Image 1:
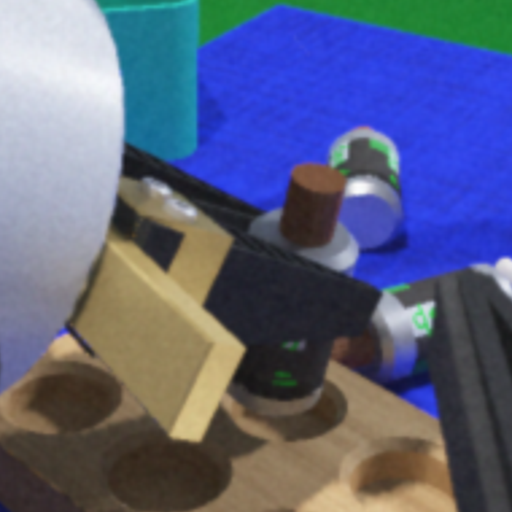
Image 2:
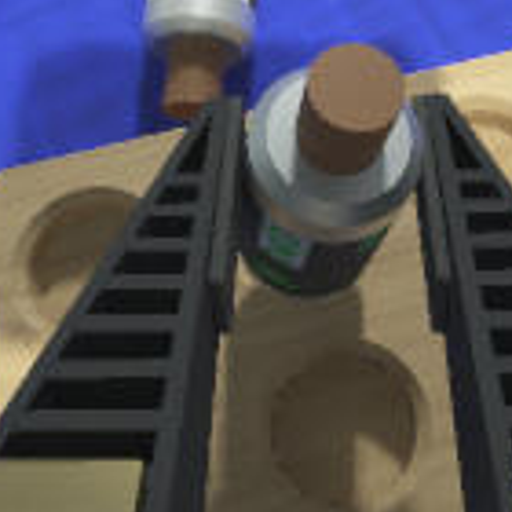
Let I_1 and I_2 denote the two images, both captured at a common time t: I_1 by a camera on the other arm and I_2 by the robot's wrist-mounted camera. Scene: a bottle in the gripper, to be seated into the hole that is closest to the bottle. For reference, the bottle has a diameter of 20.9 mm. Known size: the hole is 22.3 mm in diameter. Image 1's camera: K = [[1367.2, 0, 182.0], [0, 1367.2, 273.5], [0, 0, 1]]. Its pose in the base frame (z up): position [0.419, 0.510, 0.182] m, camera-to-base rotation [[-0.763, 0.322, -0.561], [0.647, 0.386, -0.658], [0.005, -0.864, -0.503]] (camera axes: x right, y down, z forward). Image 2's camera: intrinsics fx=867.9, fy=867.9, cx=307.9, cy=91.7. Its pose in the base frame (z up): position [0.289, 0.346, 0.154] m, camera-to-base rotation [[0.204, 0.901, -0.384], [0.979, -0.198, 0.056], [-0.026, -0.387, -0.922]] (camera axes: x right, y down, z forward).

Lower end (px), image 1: [267, 388]
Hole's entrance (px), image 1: [284, 403]
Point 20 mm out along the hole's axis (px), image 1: [288, 321]
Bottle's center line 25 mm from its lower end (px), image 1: [291, 289]
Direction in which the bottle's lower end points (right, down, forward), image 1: [-0.15, 0.81, 0.57]
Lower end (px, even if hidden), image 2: [302, 239]
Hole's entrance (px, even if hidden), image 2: [291, 216]
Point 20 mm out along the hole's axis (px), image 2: [285, 180]
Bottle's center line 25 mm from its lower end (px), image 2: [323, 178]
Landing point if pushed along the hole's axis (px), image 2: [303, 249]
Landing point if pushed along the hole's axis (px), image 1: [266, 415]

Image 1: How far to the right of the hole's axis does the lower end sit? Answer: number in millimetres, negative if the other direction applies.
-3

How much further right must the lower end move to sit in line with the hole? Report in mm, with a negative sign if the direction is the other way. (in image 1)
3

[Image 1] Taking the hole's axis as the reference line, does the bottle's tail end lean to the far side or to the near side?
Near side

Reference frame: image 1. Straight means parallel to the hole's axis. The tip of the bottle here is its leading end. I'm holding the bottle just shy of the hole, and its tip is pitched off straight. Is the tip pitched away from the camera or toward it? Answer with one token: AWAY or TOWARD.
AWAY

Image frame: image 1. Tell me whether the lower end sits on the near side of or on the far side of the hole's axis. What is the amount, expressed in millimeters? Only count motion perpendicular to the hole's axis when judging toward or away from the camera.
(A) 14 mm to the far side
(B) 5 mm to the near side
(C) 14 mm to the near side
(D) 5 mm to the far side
B

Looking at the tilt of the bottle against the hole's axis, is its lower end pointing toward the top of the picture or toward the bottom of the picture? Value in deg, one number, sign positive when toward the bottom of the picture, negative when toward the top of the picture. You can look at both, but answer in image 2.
5

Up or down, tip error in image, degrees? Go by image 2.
Down 5°

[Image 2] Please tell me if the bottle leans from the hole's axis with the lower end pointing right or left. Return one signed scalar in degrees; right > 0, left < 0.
-8

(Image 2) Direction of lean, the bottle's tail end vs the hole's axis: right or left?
Right
